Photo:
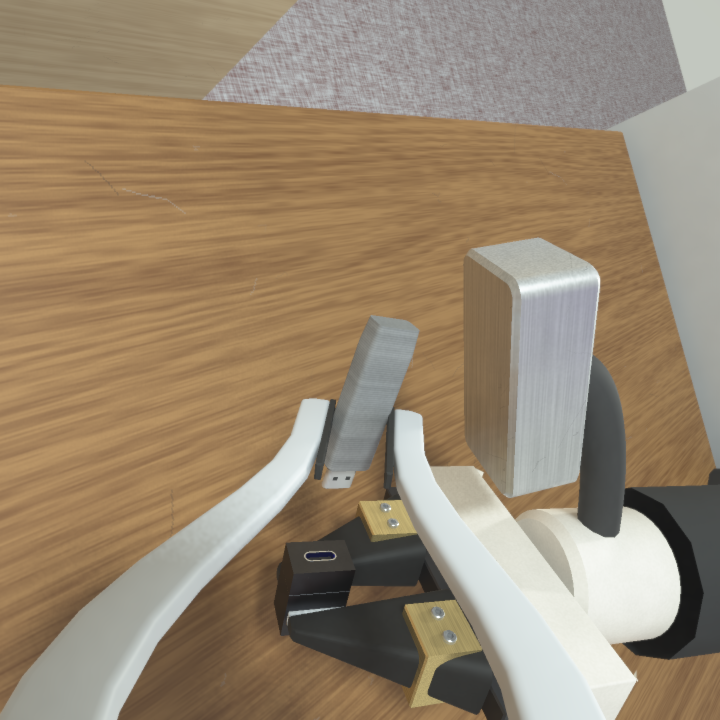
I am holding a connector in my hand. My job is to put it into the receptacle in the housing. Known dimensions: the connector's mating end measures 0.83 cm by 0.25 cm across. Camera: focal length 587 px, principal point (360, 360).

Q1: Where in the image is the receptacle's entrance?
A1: (320, 556)
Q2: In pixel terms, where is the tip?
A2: (335, 485)
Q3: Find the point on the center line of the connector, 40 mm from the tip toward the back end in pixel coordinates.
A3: (386, 346)
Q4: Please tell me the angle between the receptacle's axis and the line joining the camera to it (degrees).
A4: 48°
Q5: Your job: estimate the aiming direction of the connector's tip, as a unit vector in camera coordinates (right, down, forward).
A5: [-0.31, 0.88, 0.35]
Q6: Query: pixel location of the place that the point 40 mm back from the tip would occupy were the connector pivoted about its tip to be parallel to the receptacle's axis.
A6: (368, 343)
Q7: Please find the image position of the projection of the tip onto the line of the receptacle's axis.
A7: (340, 470)
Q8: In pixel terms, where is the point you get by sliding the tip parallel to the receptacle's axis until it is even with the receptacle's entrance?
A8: (315, 574)
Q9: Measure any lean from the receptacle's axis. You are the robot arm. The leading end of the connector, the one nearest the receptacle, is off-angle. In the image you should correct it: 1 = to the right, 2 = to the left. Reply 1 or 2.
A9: 1
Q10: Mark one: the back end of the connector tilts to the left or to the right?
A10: right
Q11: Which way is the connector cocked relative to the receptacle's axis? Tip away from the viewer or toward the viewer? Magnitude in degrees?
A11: Toward, 2°
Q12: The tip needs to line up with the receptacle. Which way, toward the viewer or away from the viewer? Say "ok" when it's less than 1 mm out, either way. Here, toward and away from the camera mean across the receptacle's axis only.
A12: Away
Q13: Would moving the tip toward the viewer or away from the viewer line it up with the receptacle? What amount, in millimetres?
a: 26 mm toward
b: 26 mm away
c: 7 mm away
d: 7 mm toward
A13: c
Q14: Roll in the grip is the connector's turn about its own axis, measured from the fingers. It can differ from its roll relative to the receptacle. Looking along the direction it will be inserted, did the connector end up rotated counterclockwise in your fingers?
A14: Yes
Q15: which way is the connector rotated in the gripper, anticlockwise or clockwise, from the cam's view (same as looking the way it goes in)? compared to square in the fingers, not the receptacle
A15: anticlockwise
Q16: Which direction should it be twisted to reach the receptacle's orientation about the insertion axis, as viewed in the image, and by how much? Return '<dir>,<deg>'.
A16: clockwise,10
